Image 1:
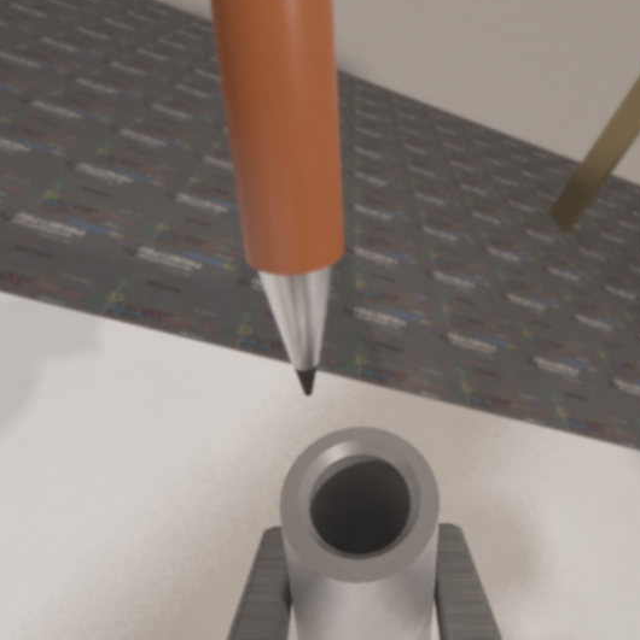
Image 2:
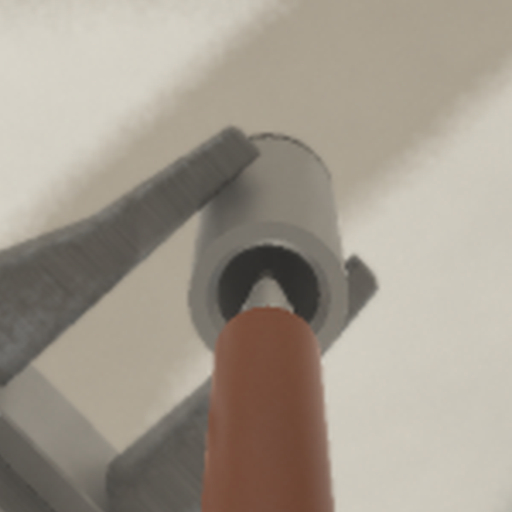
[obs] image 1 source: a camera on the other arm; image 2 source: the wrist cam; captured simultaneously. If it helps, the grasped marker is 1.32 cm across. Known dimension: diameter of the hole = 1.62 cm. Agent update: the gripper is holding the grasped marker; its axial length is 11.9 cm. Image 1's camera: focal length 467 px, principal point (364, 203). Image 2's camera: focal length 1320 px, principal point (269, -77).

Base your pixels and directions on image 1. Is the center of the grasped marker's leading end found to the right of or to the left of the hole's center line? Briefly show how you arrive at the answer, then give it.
Leading end at (308, 393), hole at (359, 492)
Gap along the axis ≈ 14.5 mm
Pushed straight in, it lands at (314, 457)
Its miss has a component of 43.1 px to the left
Scale that way ≈ 6.13 px/mm
Offset = 43.1 / 6.13 = 7.0 mm
So: Left
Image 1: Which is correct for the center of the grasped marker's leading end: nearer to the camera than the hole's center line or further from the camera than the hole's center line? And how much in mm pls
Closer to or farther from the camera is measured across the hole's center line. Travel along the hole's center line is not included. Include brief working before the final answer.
Image 1: leading end at (308, 393), hole at (359, 492)
Image 2: leading end at (266, 273), hole at (268, 298)
Let g be the gap along the axis, d the offset away from image 1's camera, and s the offset to the right in image 1
s ≈ -7.0 mm
In image 1 it looks 13.8 mm out along the axis: 0.57 g + 0.82 d + 0.06 s = 13.8
In image 2 it looks -3.4 mm out along the axis: 0.4 g - 0.67 d + 0.62 s = -3.4
Solving: g = 14.5 mm, d = 7.3 mm
So: 7.3 mm further
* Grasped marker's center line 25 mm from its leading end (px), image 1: (295, 255)
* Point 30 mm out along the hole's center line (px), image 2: (269, 392)
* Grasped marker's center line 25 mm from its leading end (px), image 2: (267, 353)
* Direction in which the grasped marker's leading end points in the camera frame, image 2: [0.00, -0.14, 0.99]
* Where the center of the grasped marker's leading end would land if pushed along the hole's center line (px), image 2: (266, 235)
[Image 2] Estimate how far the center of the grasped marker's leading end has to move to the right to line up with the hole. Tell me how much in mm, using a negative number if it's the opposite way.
+0.2
